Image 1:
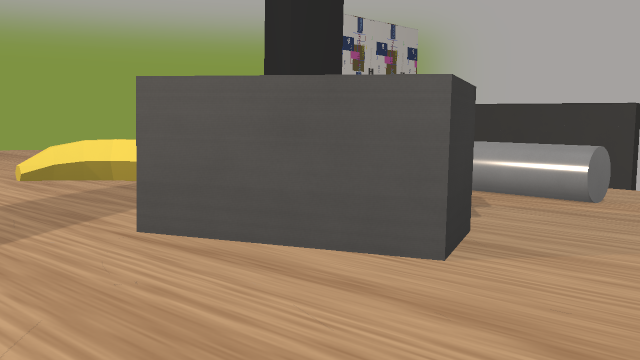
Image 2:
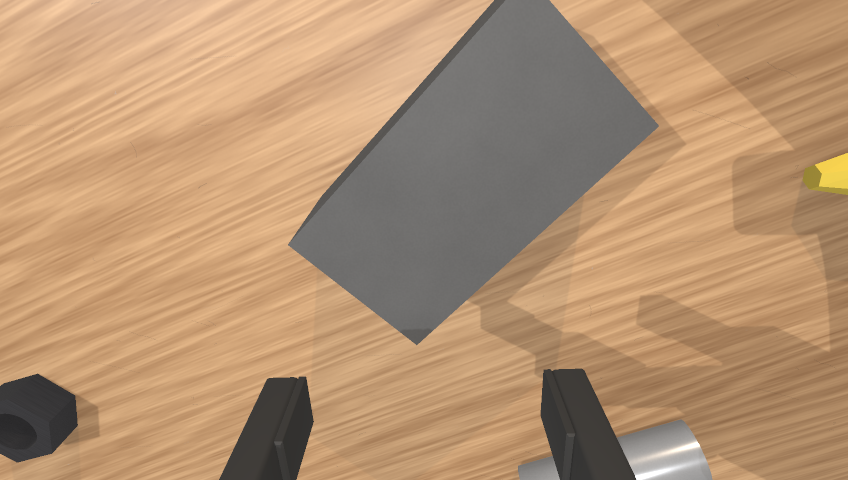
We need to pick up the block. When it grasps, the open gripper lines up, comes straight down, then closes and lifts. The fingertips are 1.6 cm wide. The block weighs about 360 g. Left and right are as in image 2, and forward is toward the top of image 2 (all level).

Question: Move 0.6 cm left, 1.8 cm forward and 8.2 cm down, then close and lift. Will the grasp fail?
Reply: Yes

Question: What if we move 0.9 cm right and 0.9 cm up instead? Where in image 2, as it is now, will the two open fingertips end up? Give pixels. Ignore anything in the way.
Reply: (337, 422) and (584, 415)

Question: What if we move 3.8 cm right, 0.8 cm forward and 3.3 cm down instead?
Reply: (446, 311) and (637, 305)

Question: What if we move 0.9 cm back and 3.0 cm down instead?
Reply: (333, 358) and (518, 353)

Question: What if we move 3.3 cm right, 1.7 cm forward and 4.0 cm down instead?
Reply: (429, 277) and (617, 270)

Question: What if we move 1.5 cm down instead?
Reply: (321, 365) and (530, 358)

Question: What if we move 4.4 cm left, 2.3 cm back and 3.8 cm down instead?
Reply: (221, 377) and (392, 372)

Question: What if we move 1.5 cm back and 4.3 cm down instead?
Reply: (340, 350) and (511, 344)
